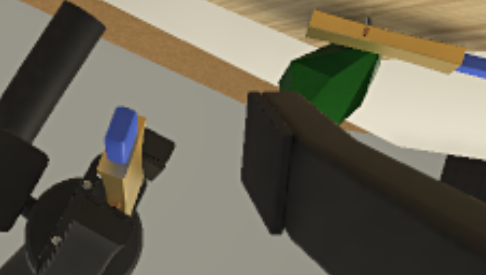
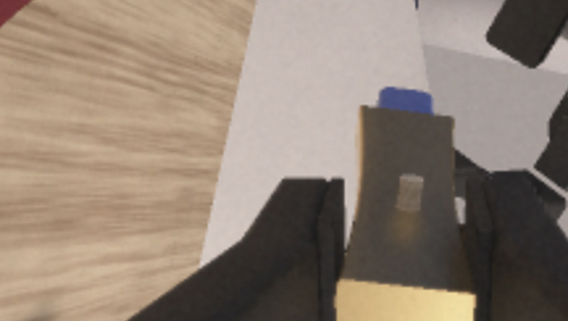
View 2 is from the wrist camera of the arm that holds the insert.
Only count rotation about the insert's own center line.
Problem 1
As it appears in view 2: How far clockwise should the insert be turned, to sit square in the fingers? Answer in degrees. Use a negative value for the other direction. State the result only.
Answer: -8

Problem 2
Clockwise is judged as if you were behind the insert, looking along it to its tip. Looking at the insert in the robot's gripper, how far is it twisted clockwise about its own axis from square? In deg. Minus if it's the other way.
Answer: 8

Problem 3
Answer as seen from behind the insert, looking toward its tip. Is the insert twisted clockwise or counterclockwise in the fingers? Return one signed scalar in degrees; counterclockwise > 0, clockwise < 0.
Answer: -8

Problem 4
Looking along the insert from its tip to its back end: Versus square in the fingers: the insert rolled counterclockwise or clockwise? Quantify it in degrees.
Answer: counterclockwise, 8°
